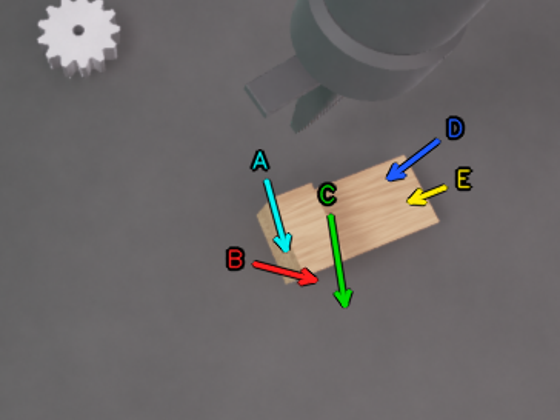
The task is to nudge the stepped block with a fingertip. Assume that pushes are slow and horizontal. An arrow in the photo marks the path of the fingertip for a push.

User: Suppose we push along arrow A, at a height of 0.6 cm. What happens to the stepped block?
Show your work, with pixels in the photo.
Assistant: The push goes from (266, 181) to (285, 249).
In the photo, it goes mostly down.
The center of mass is at (331, 223). Projected to the push's height, it's at (326, 226).
The push's line passes left of the center of mass.
Pushing down, left of the center of mass, turns it counterclockwise.
Answer: It slides, and turns counterclockwise by about 30° (seen from above).
